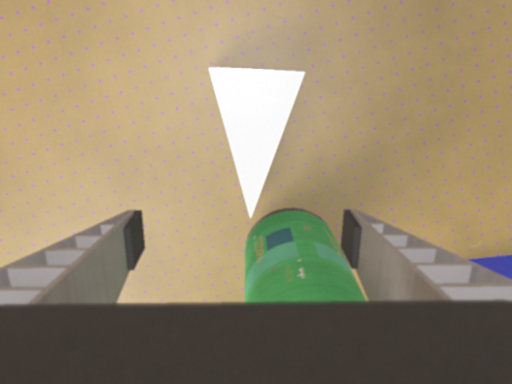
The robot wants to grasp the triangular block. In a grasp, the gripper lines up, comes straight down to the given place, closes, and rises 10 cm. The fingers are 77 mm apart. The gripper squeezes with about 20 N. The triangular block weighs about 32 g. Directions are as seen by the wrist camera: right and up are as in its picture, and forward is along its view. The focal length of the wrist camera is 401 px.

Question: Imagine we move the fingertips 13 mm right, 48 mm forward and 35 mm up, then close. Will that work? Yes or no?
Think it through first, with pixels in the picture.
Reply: Open fingertips: (195, 151) and (346, 152)
Their height above the table: 11 mm
Way in: clear.
The fingers overlap it by 12 mm from their tips.
Width at the pads: 22 mm
Once gripped, the pads press on it about 15° from head-on.
Weight: about 32 g
Center of mass: (254, 119), 16 mm horizontally from the middle of where it's gripped
The pads can hold that.
Answer: Yes
